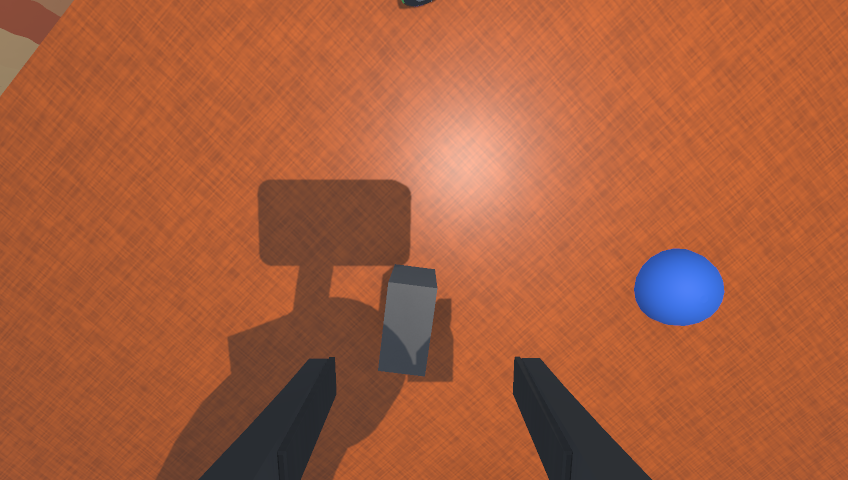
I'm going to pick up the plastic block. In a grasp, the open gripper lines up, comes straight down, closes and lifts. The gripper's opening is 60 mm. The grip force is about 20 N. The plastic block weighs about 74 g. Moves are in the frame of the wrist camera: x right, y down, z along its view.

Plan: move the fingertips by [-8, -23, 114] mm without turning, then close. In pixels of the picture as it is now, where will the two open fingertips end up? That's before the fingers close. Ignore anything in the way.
[367, 274] and [456, 273]

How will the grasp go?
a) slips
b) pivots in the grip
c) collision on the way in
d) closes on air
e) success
e

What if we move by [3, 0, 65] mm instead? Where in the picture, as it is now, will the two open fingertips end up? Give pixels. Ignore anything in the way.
[373, 326] and [486, 326]

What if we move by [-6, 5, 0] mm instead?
[319, 388] and [496, 388]

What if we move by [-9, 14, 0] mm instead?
[310, 416] and [487, 416]

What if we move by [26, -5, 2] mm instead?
[414, 359] and [589, 358]
